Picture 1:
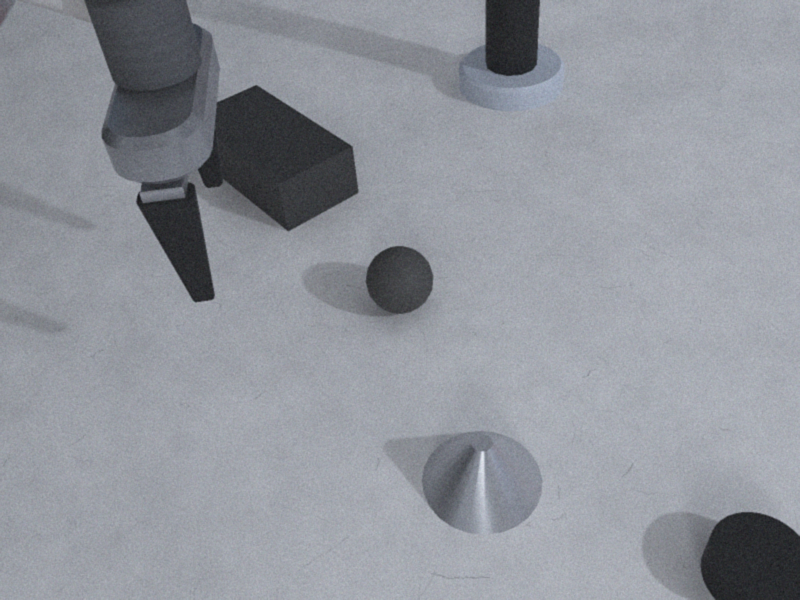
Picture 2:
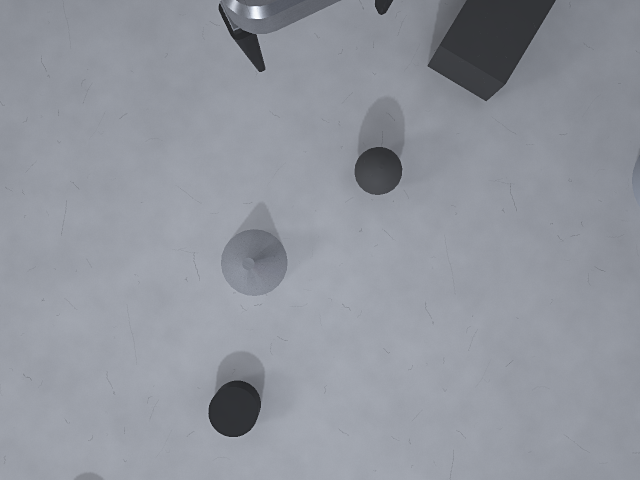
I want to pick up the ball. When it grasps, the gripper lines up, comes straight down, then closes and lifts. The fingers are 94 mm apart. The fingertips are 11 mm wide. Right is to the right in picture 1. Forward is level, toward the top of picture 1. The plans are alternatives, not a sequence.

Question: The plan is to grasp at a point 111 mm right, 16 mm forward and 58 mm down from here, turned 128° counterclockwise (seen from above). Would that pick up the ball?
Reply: Yes

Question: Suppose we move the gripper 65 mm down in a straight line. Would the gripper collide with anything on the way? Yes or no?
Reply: No

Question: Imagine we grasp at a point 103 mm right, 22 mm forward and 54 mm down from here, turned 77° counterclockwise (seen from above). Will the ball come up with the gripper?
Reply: Yes.

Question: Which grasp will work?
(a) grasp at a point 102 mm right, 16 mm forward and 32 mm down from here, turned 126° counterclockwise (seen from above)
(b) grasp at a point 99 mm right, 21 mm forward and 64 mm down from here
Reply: (b)

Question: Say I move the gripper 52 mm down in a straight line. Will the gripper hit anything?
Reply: No.
